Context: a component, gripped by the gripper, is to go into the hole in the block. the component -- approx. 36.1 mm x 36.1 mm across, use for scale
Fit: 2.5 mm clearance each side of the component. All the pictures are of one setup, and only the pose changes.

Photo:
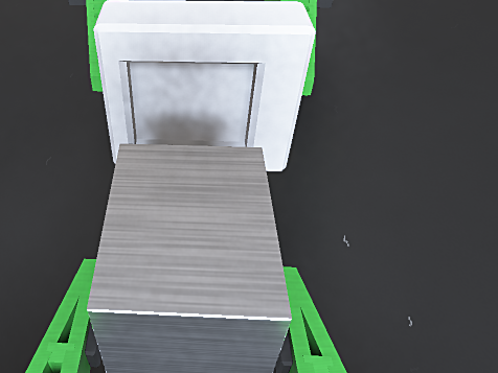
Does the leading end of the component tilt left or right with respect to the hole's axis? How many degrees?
0°

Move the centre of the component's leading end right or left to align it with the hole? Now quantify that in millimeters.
0.0 mm
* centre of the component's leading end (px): (189, 188)

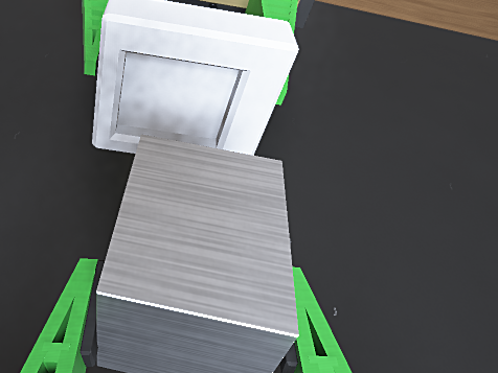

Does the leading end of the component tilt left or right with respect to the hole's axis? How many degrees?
6° right

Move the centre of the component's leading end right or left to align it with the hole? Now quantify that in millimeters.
9.0 mm left
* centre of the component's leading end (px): (200, 189)

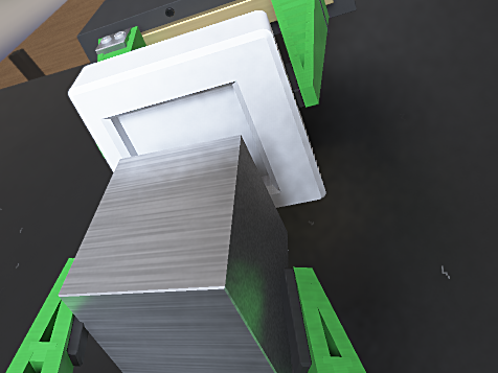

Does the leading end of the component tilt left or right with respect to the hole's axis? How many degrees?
6° right

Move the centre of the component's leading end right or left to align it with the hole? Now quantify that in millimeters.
4.2 mm left
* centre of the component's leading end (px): (203, 194)

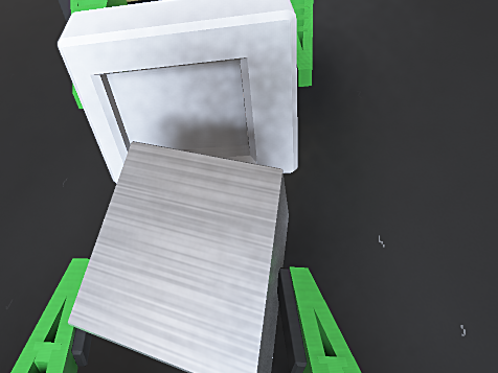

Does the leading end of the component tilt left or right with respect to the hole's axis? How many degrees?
14° right

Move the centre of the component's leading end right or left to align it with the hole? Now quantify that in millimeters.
10.2 mm left
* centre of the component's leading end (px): (215, 179)

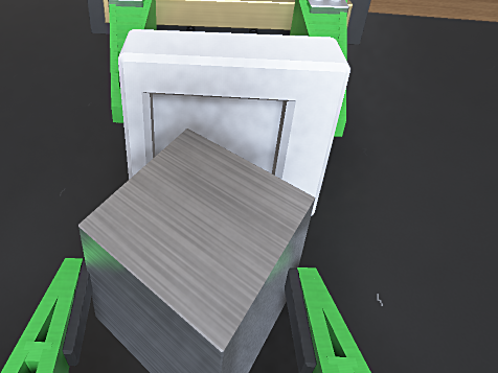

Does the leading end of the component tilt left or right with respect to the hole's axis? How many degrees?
33° right

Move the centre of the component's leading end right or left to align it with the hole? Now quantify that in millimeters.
7.2 mm left
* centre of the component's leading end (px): (240, 206)

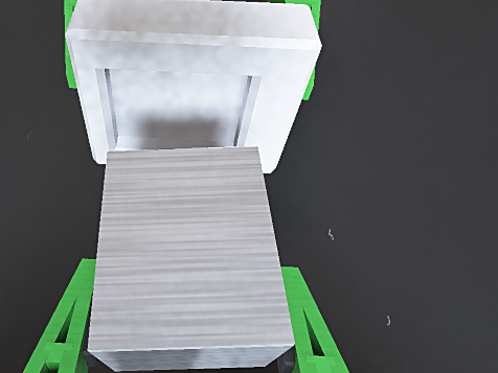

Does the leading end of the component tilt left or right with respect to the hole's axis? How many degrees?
4° left

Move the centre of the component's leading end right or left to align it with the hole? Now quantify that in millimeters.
2.7 mm left
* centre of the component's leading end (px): (182, 180)

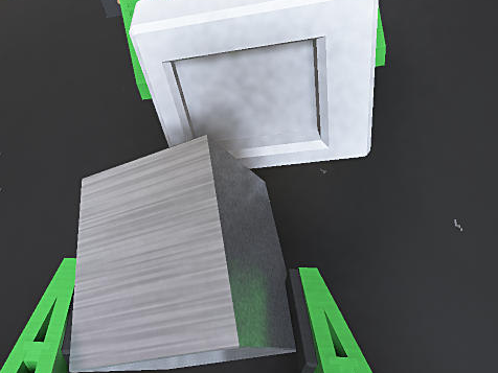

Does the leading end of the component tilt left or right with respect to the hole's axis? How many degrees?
6° left

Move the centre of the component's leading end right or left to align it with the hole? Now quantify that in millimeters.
21.9 mm right
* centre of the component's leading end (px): (178, 179)

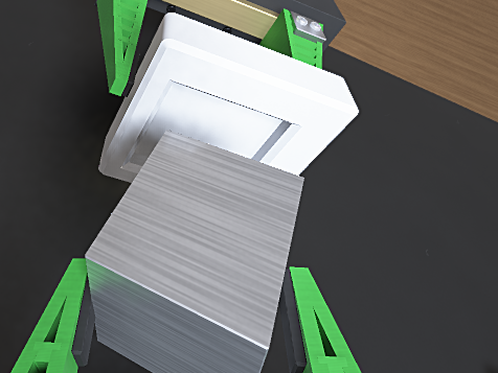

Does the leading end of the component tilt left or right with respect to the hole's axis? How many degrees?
21° right

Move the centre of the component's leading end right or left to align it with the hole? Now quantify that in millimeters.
4.9 mm left
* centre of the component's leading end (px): (224, 196)
